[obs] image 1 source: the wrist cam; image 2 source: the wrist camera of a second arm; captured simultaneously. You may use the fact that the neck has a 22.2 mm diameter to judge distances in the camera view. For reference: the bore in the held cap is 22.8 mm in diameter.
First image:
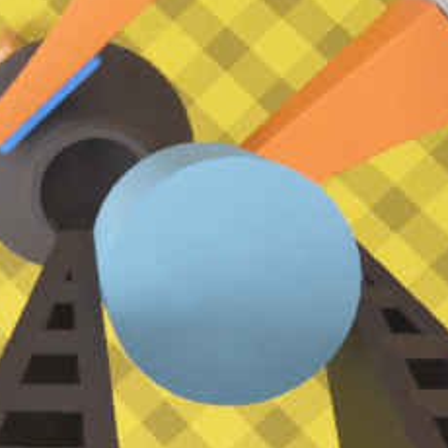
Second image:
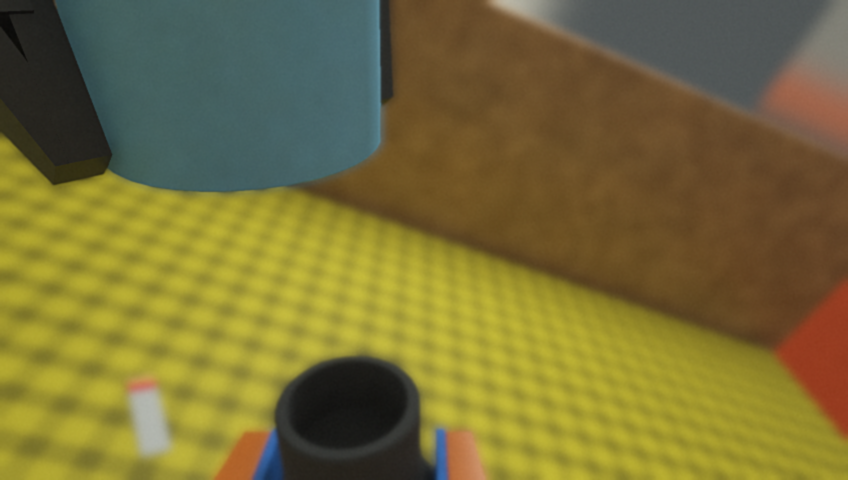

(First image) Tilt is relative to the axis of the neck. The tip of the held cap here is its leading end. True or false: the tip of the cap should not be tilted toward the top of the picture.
False

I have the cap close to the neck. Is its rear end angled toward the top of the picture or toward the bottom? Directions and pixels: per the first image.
Top

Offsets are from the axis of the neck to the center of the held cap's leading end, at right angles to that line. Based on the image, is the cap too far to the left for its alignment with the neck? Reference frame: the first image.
No

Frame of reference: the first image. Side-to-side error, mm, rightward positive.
9 mm
